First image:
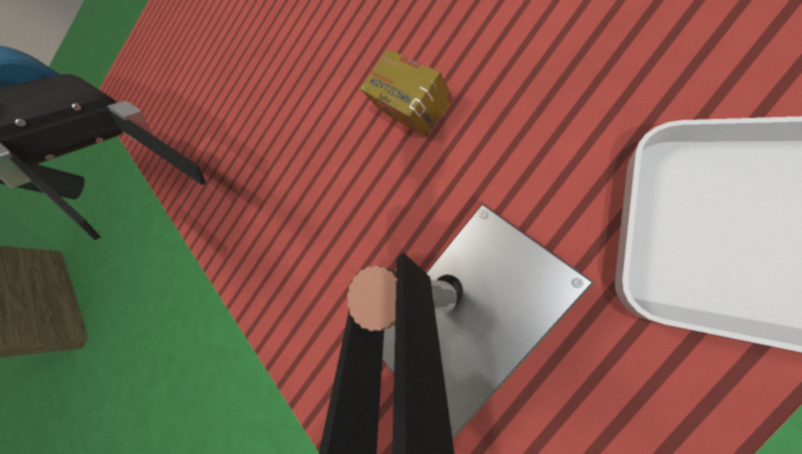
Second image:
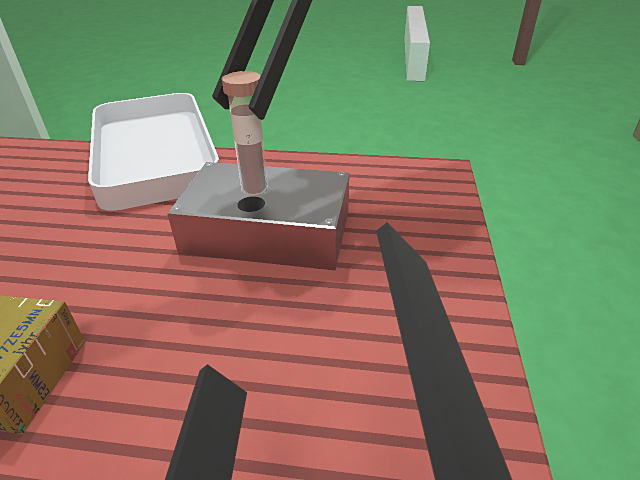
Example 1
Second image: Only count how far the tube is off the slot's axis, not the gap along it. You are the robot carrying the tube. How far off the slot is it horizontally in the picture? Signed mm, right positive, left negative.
+4 mm

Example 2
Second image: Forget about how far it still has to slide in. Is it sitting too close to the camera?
No

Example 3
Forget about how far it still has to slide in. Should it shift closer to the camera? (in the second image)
Yes

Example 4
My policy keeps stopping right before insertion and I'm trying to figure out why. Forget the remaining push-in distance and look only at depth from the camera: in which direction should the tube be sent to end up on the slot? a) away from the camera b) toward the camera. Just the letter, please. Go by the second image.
b
